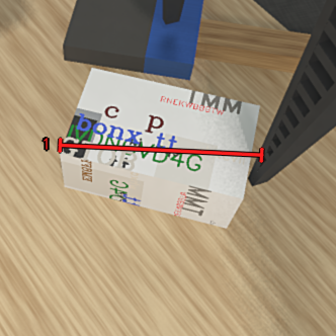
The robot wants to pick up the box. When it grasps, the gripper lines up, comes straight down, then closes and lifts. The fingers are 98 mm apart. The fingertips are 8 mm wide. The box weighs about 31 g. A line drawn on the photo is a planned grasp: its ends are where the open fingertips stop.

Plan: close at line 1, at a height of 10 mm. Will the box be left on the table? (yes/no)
no
